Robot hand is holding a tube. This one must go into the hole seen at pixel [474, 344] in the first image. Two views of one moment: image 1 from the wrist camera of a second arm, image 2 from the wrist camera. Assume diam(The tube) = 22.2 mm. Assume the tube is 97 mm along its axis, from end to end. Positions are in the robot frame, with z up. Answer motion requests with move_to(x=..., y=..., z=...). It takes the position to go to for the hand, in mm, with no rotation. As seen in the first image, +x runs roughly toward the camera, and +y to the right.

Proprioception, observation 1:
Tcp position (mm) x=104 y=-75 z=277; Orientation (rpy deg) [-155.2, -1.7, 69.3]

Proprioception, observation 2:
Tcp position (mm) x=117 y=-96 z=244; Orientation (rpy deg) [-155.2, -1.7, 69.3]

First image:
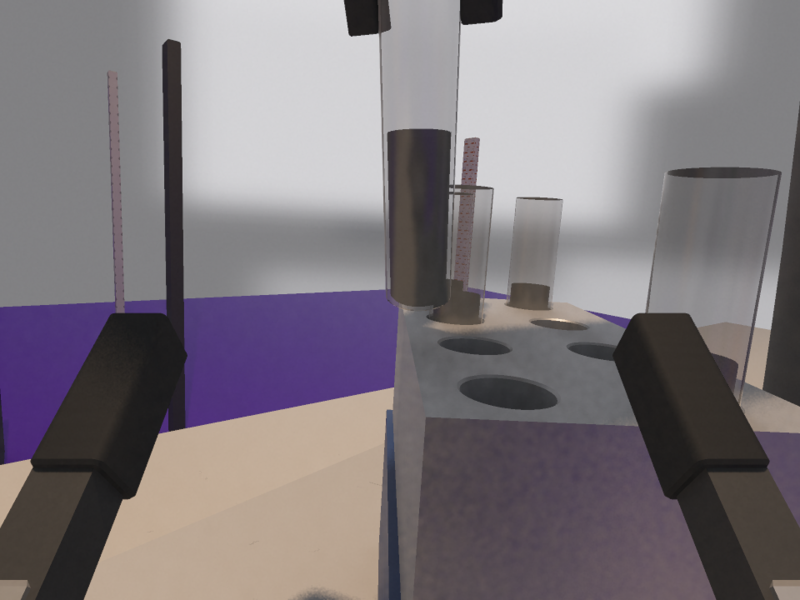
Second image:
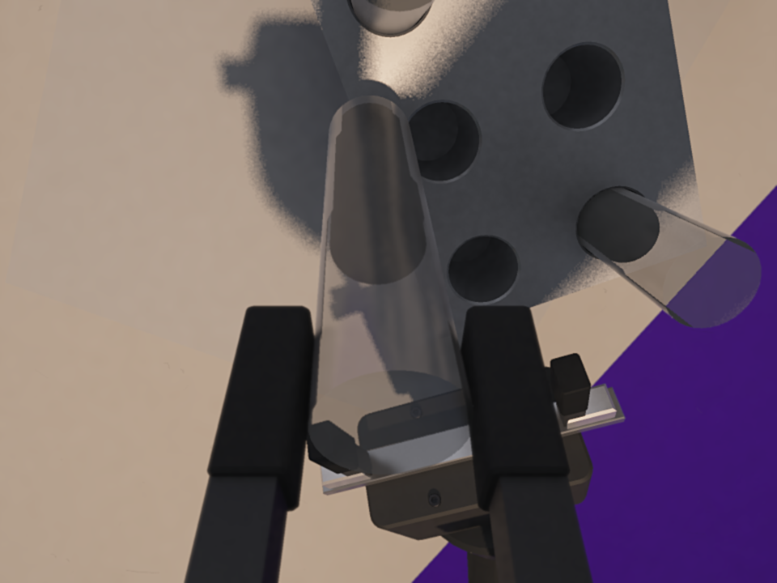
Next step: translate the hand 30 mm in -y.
move_to(x=117, y=-126, z=244)
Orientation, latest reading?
[-155.2, -1.7, 69.3]
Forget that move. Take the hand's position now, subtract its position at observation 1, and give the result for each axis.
x=13 y=-21 z=-33
